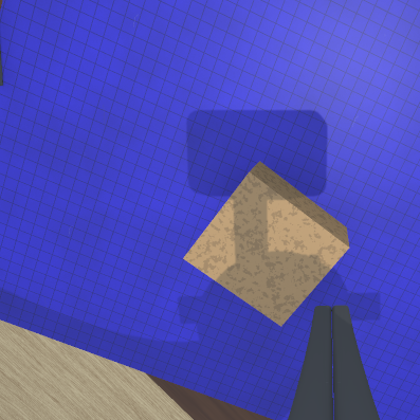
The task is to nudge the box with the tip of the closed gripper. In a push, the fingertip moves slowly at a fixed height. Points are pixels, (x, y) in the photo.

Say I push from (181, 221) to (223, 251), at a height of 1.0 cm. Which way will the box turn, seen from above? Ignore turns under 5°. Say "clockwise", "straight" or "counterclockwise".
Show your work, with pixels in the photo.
In the photo, it goes mostly right.
The center of mass is at (270, 241). Projected to the push's height, it's at (272, 236).
The push's line passes below the center of mass.
Pushing right, below the center of mass, turns it counterclockwise.
Answer: counterclockwise
